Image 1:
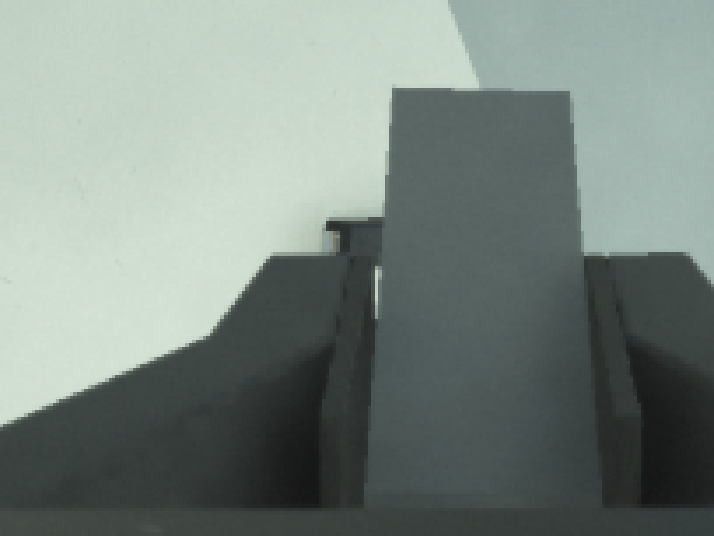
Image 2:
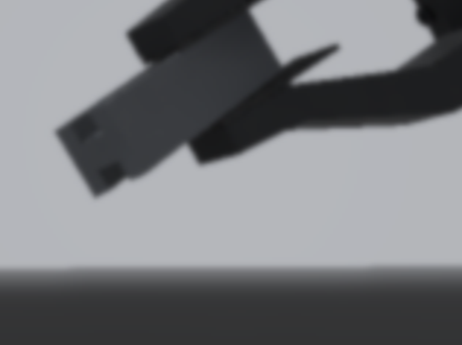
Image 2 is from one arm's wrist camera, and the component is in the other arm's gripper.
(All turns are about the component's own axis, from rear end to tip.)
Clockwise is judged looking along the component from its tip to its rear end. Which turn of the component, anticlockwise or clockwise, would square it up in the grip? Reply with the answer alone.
clockwise

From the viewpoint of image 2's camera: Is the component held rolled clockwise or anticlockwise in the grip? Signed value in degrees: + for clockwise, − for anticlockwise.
-2

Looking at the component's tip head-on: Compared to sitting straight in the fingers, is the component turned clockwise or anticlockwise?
anticlockwise

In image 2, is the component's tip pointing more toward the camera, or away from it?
toward
